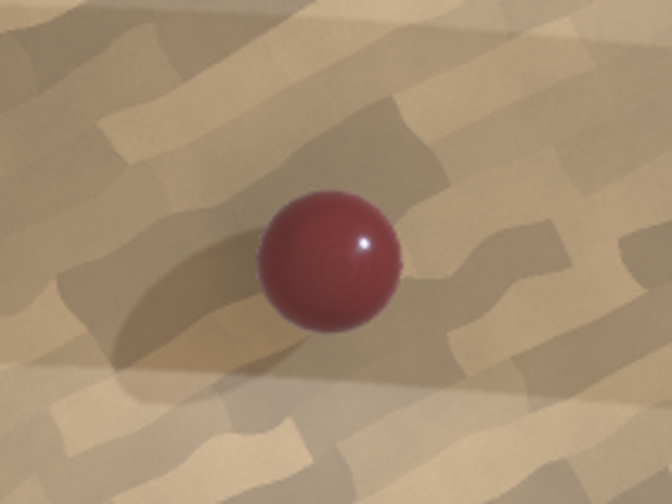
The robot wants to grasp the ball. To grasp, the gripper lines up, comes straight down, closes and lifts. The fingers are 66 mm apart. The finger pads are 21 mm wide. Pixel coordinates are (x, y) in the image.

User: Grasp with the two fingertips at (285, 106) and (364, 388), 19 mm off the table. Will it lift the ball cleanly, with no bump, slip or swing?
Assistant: Yes
